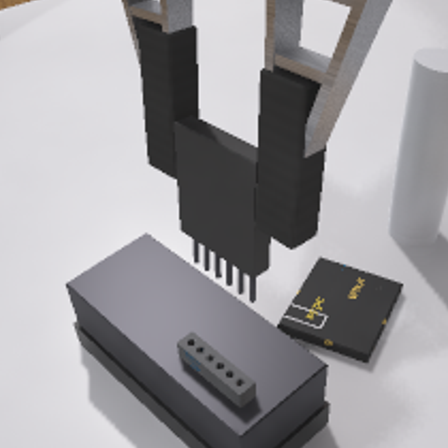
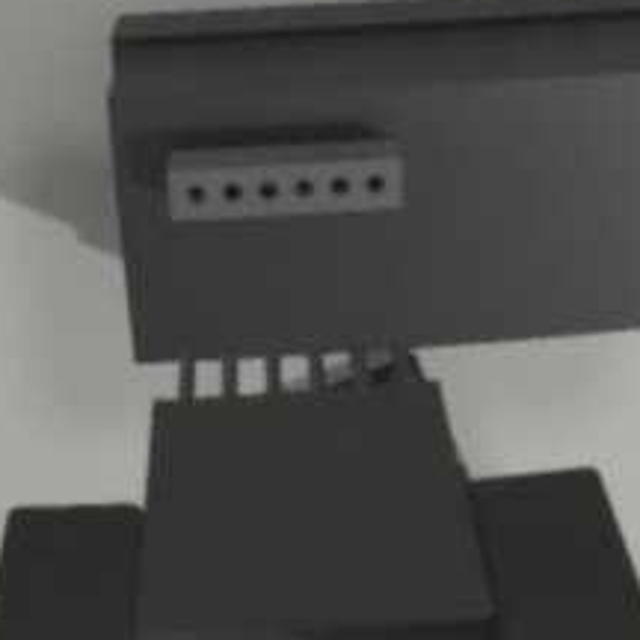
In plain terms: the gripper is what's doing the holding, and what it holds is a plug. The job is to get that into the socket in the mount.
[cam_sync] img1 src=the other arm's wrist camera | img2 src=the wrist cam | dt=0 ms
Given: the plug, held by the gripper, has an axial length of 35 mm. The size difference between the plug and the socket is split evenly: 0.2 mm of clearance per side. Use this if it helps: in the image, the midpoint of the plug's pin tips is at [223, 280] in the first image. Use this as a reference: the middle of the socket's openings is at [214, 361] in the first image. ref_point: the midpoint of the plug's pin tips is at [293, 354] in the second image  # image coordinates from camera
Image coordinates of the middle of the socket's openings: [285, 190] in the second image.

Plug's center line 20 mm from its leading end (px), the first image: [222, 203]
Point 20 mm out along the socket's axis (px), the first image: [208, 304]
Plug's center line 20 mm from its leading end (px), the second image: [304, 506]
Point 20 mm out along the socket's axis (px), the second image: [290, 281]
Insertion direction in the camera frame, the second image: [-0.04, -0.26, 0.97]
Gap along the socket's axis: 24.2 mm
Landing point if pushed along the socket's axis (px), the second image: [286, 234]
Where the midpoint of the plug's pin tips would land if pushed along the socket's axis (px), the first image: [229, 351]

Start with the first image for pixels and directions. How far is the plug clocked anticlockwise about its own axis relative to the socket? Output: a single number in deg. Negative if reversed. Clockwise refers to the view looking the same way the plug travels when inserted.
1

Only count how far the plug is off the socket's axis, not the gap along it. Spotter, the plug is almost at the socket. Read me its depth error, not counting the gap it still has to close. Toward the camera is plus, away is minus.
-2.8 mm

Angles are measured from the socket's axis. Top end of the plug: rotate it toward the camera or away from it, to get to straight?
Toward

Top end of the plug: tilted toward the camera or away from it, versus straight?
Away

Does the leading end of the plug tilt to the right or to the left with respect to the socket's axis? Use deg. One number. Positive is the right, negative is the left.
-3

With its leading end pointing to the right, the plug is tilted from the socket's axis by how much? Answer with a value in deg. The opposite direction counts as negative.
-3

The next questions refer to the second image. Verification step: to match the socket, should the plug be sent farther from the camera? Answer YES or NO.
NO

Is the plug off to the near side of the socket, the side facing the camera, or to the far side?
far

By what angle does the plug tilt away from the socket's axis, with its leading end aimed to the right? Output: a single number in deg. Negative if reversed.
0
